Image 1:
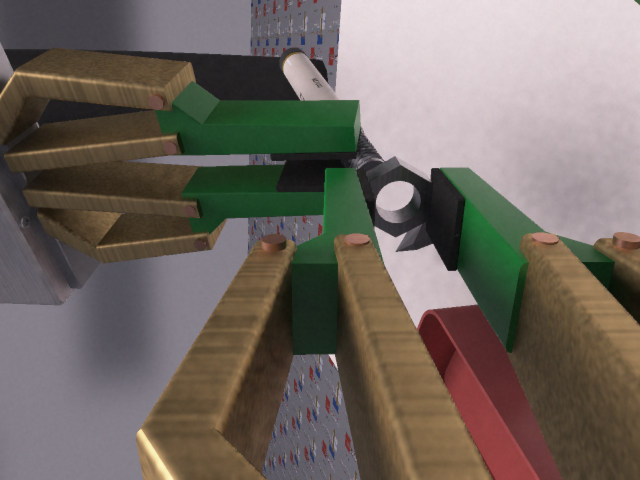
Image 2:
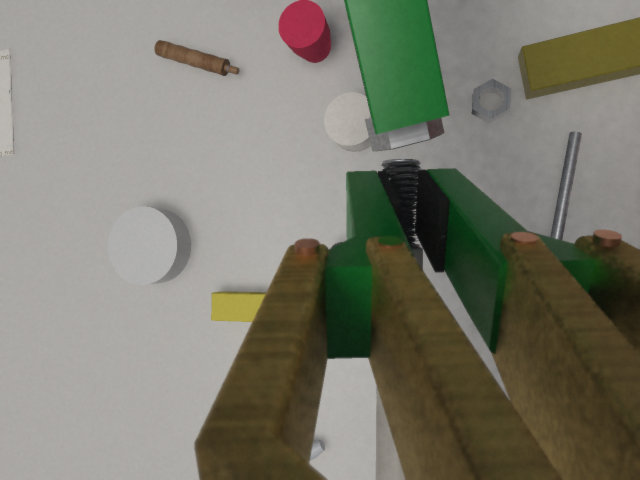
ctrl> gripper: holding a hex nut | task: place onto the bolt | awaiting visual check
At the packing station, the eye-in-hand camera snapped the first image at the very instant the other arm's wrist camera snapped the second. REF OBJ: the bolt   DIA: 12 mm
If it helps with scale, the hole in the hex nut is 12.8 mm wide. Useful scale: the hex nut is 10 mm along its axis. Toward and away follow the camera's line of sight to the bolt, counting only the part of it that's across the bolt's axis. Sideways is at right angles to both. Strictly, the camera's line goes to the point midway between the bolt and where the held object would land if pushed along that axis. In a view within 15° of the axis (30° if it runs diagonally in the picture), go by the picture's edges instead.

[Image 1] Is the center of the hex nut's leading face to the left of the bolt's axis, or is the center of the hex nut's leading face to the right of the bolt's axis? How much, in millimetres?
right, 2.5 mm
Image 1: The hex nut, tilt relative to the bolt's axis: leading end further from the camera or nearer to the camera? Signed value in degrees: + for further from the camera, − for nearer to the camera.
19.4
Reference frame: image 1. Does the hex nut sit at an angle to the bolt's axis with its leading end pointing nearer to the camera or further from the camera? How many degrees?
further, 19.4°
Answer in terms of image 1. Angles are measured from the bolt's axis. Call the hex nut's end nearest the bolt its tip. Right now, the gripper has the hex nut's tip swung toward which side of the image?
Right
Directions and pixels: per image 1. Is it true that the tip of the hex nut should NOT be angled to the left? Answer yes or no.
no
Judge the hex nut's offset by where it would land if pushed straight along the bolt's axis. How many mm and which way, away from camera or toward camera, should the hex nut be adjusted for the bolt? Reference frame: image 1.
4.6 mm toward the camera.
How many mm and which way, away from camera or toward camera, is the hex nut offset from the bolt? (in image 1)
4.6 mm away from the camera.
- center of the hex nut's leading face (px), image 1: (392, 191)
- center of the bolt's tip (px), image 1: (372, 175)
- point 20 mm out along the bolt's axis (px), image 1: (396, 211)
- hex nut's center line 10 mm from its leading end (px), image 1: (398, 202)
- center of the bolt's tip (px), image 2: (400, 161)
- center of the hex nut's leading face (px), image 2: (408, 142)
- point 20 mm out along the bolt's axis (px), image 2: (401, 94)
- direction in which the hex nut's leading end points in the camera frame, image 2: [0.25, 0.94, 0.21]
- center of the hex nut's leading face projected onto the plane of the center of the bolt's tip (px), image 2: (407, 163)
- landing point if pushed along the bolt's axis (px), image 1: (385, 180)
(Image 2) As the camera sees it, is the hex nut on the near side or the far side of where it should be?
the far side
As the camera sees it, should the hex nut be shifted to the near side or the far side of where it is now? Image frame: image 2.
the near side
